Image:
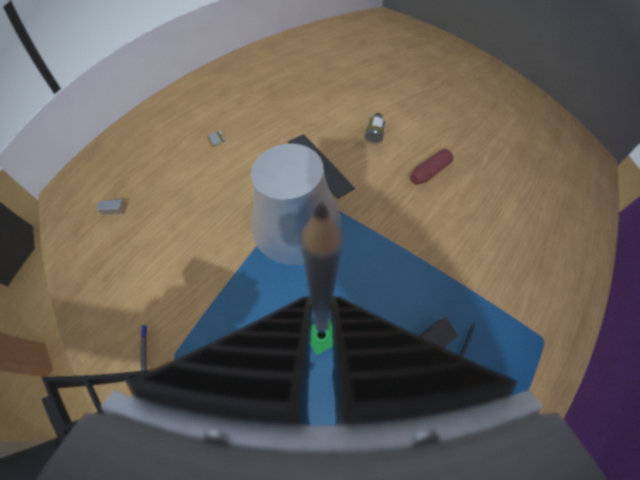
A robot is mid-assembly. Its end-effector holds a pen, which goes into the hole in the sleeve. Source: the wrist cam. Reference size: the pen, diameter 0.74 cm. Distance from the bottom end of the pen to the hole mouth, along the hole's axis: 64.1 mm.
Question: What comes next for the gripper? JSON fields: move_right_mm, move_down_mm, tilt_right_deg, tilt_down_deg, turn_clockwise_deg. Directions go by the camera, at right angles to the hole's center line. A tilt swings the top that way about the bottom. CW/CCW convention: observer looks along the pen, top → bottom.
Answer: {"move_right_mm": 0.0, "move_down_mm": 0.0, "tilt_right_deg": 0, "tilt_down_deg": 0, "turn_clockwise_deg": 0}
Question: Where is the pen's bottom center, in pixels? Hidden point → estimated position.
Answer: (321, 327)
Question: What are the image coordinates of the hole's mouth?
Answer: (321, 334)
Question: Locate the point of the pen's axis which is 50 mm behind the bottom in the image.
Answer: (321, 316)
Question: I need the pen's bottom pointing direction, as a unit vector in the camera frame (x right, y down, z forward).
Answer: [0.01, 0.42, 0.91]
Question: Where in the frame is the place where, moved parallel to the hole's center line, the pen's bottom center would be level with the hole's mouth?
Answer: (321, 334)
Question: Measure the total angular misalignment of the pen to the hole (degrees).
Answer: 0°
